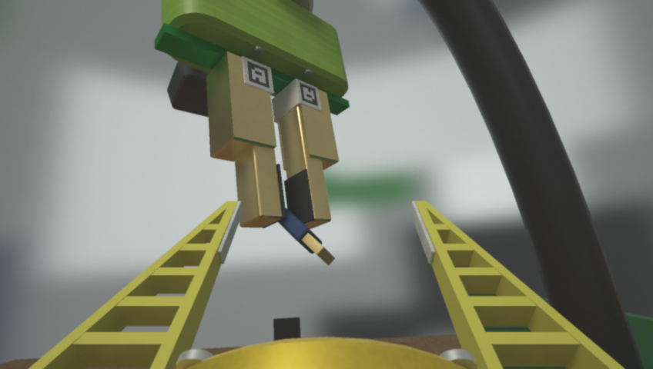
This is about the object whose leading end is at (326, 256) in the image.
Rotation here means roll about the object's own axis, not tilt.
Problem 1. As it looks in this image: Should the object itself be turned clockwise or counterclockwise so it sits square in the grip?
counterclockwise
